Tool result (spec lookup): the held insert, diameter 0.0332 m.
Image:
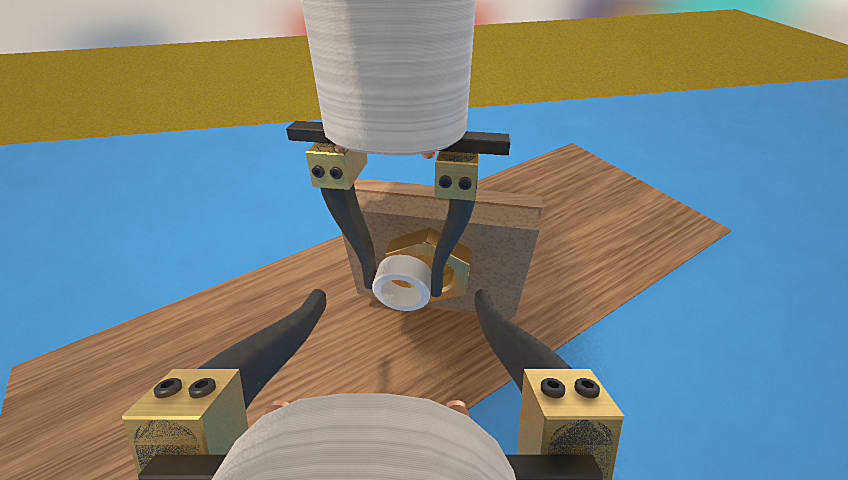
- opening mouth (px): [426, 275]
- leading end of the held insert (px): [405, 274]
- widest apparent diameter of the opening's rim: 52 px
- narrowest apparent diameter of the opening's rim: 33 px
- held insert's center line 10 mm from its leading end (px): [402, 287]
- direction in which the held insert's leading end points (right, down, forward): [0.15, -0.66, 0.73]
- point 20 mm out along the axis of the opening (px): [420, 300]
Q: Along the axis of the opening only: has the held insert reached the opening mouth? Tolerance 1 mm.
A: no
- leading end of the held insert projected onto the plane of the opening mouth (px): [410, 258]
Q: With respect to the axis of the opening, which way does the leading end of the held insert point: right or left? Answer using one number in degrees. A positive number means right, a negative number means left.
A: -1
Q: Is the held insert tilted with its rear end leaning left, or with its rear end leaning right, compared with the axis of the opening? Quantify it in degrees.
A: right, 1°
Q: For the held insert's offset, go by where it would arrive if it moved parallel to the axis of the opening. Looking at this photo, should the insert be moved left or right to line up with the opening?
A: It should be moved right.
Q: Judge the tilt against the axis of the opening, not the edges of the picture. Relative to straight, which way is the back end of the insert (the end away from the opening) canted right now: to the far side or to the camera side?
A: Camera side
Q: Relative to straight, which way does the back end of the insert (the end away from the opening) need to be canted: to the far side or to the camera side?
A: Far side
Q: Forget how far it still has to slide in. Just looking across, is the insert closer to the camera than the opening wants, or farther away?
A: closer
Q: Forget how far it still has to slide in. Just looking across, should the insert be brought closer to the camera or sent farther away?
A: farther away
